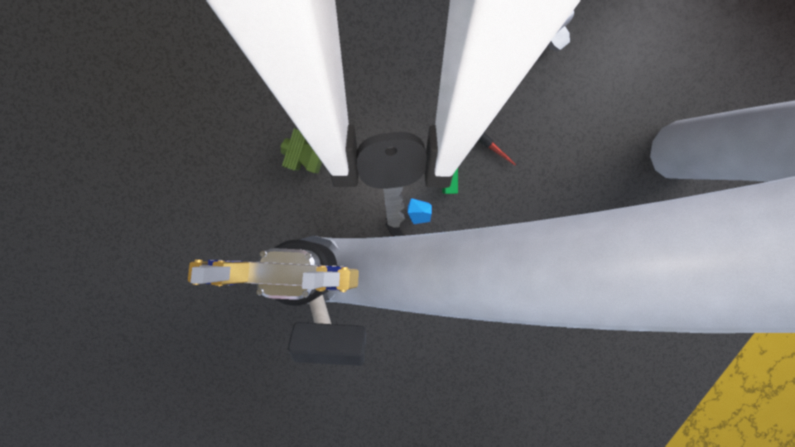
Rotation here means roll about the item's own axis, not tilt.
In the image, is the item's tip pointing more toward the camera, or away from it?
Away
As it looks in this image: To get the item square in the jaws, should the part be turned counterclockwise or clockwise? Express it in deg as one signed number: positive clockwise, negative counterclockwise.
7
